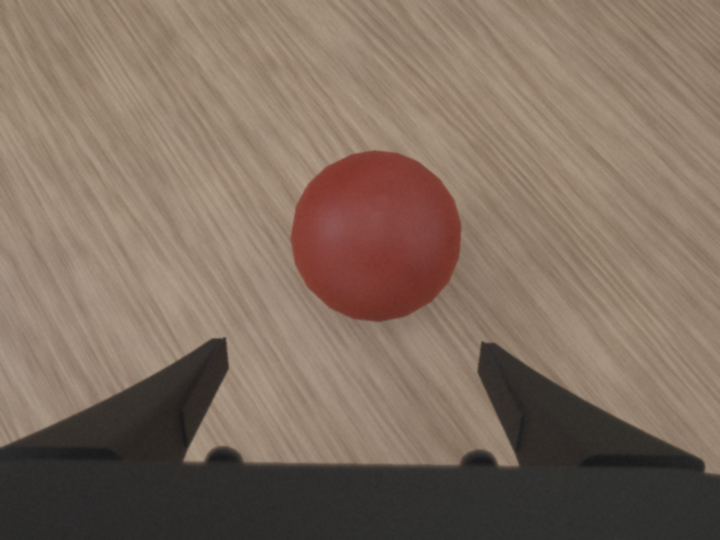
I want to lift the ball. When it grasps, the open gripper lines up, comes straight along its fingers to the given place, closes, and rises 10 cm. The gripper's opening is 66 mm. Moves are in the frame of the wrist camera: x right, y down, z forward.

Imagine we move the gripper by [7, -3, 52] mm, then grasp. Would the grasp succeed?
No.
